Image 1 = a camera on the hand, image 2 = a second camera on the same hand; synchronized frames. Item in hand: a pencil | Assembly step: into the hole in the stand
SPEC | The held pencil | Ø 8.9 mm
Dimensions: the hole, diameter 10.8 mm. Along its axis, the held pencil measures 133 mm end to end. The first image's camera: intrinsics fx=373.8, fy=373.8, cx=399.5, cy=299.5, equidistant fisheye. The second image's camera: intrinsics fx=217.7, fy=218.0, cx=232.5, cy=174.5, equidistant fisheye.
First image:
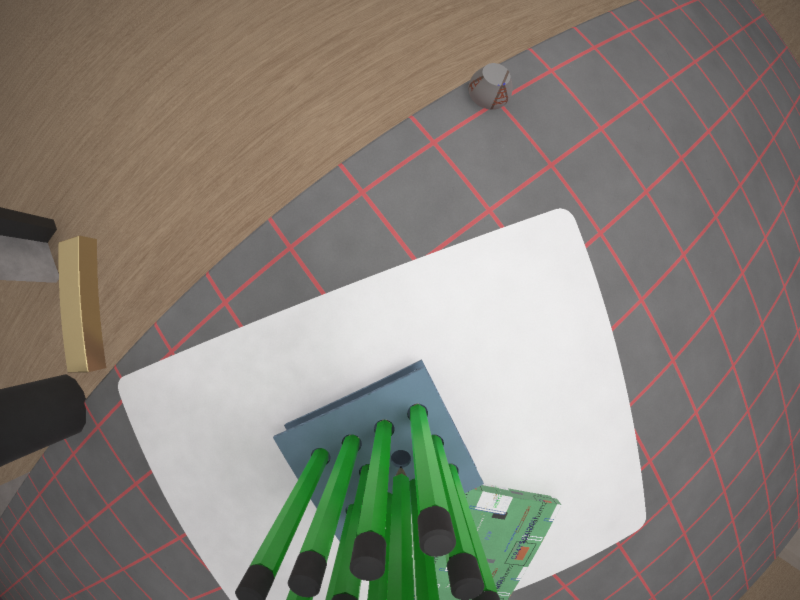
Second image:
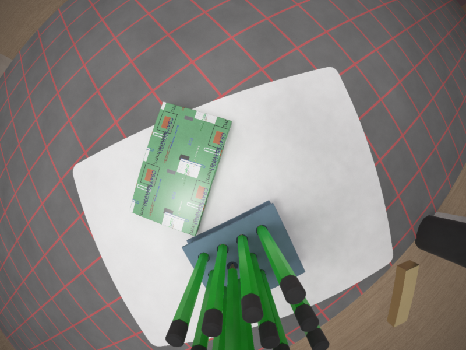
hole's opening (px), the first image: (400, 458)
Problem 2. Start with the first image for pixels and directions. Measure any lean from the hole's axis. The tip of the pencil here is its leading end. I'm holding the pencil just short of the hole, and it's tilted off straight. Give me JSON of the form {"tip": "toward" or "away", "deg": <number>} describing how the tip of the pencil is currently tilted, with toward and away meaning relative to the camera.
{"tip": "away", "deg": 2}
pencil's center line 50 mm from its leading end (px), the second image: (232, 292)
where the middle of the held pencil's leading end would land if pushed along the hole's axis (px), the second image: (232, 262)
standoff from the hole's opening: 1.4 mm
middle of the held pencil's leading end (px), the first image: (401, 466)
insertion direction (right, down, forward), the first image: [0.00, 0.00, 1.00]
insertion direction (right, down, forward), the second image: [0.00, 0.00, 1.00]
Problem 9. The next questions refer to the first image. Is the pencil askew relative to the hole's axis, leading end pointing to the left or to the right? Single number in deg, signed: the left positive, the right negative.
0
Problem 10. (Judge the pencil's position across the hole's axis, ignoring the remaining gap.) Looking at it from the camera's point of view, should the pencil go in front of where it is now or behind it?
front
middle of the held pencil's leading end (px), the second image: (232, 263)
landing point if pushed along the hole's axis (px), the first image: (400, 465)
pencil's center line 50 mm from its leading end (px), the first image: (400, 513)
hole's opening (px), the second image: (232, 266)
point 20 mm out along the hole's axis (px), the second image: (232, 276)
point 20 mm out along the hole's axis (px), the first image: (400, 475)
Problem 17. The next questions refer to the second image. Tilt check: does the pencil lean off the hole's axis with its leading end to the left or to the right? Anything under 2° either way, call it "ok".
ok
